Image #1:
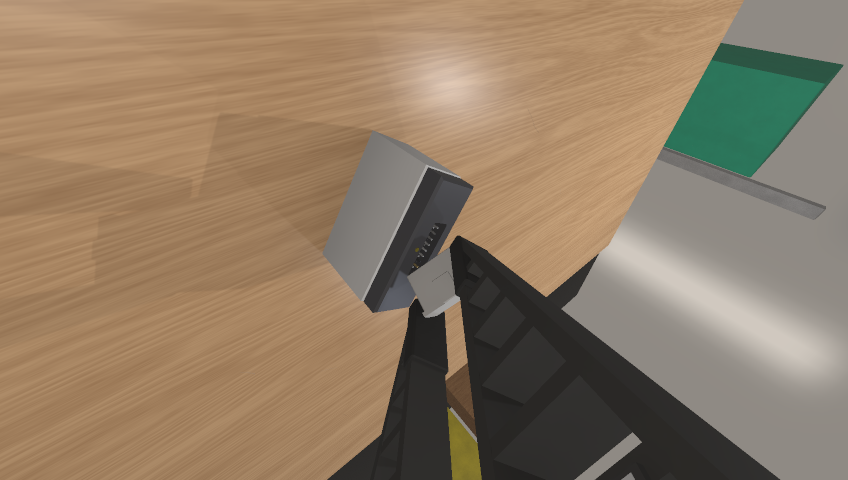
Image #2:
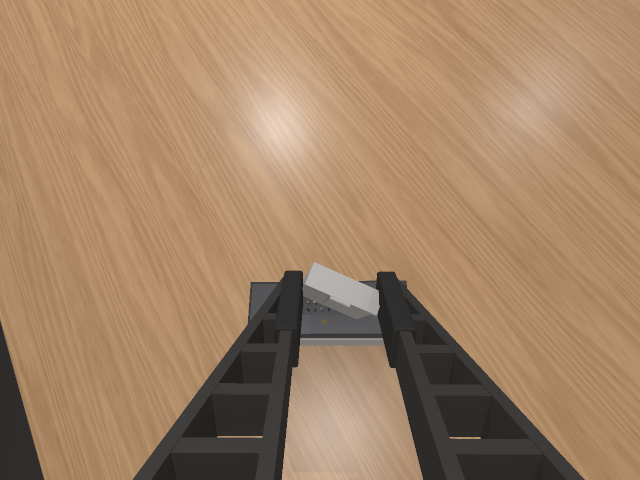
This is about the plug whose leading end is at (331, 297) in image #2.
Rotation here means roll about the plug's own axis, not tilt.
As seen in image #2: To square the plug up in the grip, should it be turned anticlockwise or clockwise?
anticlockwise

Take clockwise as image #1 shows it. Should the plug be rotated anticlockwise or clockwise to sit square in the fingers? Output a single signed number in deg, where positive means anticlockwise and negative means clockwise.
20.5

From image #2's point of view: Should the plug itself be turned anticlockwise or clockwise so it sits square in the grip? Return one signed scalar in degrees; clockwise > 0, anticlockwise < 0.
-20.5
